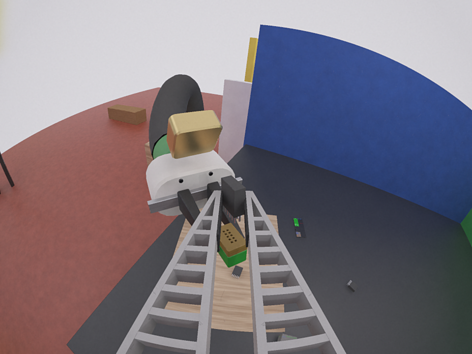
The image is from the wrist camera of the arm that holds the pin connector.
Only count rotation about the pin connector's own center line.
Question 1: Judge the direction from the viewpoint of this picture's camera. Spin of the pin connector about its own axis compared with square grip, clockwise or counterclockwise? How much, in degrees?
30 deg counterclockwise
